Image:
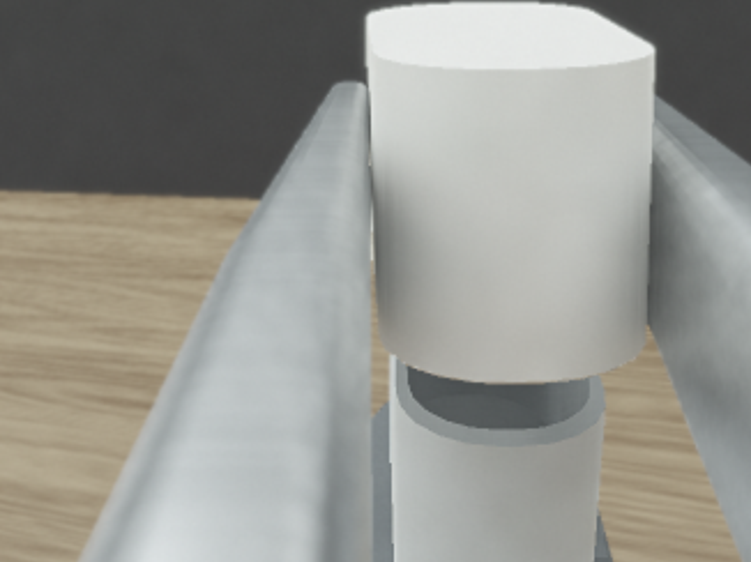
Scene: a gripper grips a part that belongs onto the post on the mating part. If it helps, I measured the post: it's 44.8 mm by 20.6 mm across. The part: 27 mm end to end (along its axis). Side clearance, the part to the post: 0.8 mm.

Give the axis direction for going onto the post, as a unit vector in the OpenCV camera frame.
[0.00, 0.94, 0.35]
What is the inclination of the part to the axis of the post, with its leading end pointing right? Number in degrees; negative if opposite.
2
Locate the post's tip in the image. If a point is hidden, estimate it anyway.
(488, 326)
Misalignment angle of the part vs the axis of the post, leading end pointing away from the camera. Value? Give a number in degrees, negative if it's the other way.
-8
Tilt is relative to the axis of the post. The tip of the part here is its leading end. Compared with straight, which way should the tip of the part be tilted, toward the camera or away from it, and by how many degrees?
Away from the camera, 8°
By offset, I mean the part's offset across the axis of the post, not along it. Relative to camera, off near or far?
Near
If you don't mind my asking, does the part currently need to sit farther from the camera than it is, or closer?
farther
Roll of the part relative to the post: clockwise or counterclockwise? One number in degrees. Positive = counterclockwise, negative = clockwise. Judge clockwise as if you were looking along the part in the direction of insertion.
1
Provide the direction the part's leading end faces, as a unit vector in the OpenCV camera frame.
[0.02, 0.98, 0.21]
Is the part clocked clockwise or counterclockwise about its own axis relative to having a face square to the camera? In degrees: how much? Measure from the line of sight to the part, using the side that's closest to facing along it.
counterclockwise, 7°
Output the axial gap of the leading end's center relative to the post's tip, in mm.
6.7 mm
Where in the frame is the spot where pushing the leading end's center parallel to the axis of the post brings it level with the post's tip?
(491, 345)
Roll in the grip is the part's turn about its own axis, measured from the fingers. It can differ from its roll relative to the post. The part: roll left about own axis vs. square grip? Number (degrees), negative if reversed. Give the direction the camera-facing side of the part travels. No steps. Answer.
-1
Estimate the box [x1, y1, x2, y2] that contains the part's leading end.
[372, 222, 644, 385]
